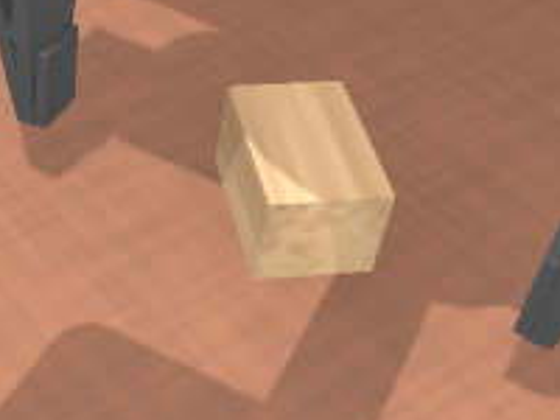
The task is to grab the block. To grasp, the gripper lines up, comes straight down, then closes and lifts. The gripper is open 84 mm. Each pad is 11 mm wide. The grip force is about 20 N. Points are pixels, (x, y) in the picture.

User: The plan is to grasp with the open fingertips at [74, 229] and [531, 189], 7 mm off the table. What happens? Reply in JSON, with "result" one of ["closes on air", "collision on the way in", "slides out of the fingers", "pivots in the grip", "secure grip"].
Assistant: {"result": "secure grip"}
